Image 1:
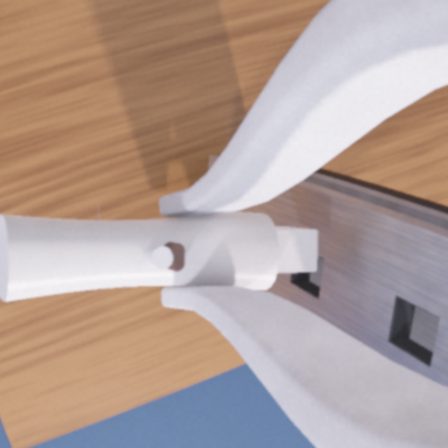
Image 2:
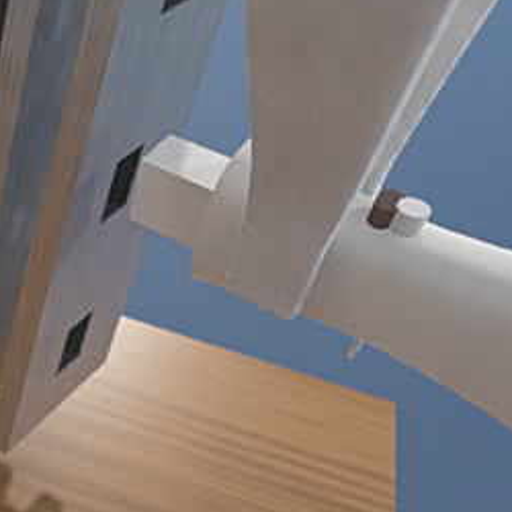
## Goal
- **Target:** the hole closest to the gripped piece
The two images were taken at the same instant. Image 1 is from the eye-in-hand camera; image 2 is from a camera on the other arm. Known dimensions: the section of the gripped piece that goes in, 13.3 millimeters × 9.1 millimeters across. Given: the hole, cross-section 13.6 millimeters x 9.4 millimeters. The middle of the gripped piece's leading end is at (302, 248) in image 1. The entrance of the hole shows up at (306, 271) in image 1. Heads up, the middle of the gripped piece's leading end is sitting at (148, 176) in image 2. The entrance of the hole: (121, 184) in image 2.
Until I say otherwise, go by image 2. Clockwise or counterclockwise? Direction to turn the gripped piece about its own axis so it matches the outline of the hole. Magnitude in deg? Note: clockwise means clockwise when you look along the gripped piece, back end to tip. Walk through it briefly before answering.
Across its tip, its midline runs from (142, 203) to (154, 148)
Matched to the hole, that would run from (139, 206) to (157, 145)
So it's rolled about 10° counterclockwise
Answer: clockwise, 10 degrees
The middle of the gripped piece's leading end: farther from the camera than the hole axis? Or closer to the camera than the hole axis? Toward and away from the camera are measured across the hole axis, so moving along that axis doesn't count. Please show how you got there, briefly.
Image 2: tip at (148, 176), hole at (121, 184)
Image 1: tip at (302, 248), hole at (306, 271)
Let g be the gap along the axis, d the offset away from image 2's camera, and s the offset downward in image 2
s ≈ -3.2 mm
In image 2 it looks 3.4 mm out along the axis: 0.95 g + 0.32 d = 3.4
In image 1 it looks -5.2 mm across the axis (down is positive): 0.66 d - 0.75 s = -5.2
Solving: g = 7.5 mm, d = -11.5 mm
Answer: closer
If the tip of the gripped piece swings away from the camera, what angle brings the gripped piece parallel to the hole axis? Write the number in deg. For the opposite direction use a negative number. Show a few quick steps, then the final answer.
If it were straight, the gripped piece would be seen about 73° from end-on
It's seen about 72° from end-on
Its back end leans 73 - 72 = 1° closer to the camera, so its tip points farther from the camera
Answer: -1
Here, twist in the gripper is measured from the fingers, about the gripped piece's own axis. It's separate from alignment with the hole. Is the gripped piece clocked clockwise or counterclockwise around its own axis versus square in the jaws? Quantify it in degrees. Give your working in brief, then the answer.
Across its tip, its midline runs from (142, 203) to (154, 148)
Square in the fingers, that would run from (144, 201) to (152, 150)
So it's rolled about 6° clockwise
Answer: clockwise, 6 degrees
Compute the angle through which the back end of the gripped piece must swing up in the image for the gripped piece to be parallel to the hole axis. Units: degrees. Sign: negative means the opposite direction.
-1
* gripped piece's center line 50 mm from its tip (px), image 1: (88, 253)
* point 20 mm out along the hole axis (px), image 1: (233, 273)
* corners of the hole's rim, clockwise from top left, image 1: (294, 245), (323, 259), (318, 297), (290, 281)
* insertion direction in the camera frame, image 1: [0.96, -0.04, 0.26]
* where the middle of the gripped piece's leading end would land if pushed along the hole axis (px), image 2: (111, 160)
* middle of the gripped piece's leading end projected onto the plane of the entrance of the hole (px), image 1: (329, 247)
